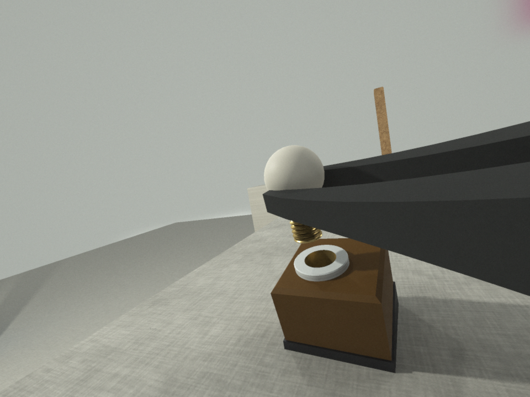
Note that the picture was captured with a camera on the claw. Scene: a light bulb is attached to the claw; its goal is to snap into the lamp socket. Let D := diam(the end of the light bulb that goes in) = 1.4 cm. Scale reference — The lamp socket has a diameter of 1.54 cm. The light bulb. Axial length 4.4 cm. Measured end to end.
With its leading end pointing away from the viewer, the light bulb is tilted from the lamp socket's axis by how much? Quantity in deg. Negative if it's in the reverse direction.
-4
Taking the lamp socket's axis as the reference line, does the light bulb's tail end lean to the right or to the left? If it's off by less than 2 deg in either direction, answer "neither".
neither
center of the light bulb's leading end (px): (308, 237)
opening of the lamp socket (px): (320, 258)
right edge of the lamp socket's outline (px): (335, 255)
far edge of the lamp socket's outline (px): (317, 250)
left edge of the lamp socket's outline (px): (304, 261)
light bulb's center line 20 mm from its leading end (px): (298, 197)
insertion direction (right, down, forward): [0.27, 0.92, 0.27]
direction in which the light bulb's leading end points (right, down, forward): [0.25, 0.95, 0.21]
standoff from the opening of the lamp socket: 12.0 mm
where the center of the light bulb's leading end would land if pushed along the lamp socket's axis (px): (313, 259)
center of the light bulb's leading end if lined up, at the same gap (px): (314, 236)
